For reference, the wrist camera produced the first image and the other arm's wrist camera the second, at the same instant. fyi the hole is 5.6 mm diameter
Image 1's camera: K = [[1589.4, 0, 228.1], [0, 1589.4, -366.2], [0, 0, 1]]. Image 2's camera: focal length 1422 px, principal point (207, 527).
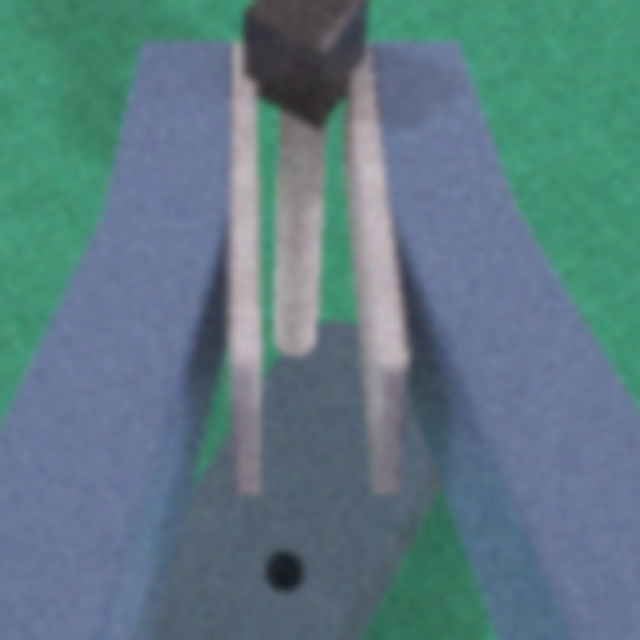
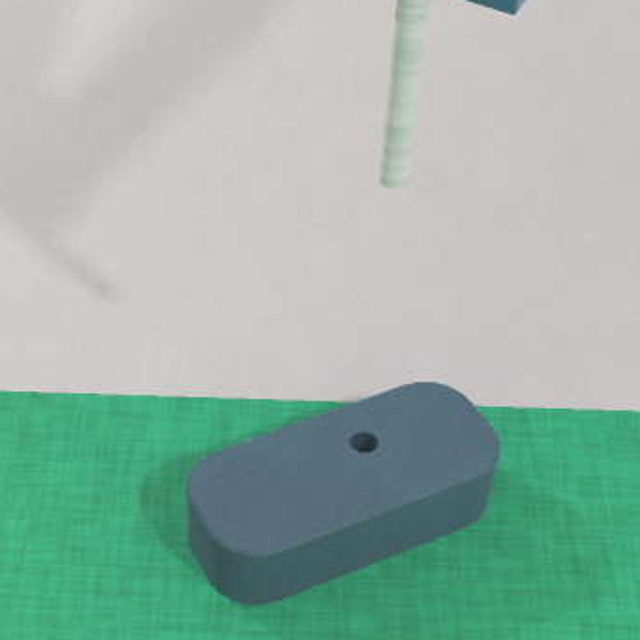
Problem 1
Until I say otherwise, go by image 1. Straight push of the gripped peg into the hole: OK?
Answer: Yes. It's lined up and straight, so guide it straight in.
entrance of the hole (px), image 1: (285, 570)
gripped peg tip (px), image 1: (294, 337)
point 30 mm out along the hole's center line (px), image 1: (288, 469)
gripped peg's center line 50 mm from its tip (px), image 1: (304, 64)
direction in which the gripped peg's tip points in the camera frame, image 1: [0.01, 0.79, 0.61]
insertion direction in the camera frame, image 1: [0.01, 0.79, 0.61]
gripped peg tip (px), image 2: (393, 180)
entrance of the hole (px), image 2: (364, 441)
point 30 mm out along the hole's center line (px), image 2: (377, 328)
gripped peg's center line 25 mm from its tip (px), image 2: (408, 43)
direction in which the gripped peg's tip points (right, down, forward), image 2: [0.01, 0.63, 0.77]
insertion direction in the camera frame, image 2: [0.01, 0.63, 0.77]
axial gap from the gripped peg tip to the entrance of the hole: 6.26 cm
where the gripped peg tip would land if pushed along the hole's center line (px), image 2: (362, 441)
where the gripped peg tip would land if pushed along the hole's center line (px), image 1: (287, 570)
